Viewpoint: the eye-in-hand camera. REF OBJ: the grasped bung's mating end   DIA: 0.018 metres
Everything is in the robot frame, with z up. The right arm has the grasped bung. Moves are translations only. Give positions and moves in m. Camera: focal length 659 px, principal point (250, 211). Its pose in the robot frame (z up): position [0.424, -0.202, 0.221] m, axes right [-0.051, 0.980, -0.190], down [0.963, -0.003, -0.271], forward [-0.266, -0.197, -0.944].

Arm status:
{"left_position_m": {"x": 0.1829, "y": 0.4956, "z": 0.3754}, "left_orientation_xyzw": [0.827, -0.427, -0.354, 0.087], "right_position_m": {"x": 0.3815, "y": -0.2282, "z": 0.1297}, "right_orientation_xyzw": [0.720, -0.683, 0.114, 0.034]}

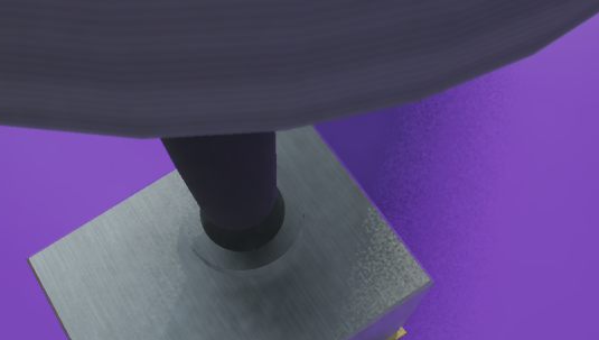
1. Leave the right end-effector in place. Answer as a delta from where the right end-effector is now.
{"x": 0.0000, "y": 0.0000, "z": 0.0000}
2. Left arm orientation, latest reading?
[0.827, -0.427, -0.354, 0.087]
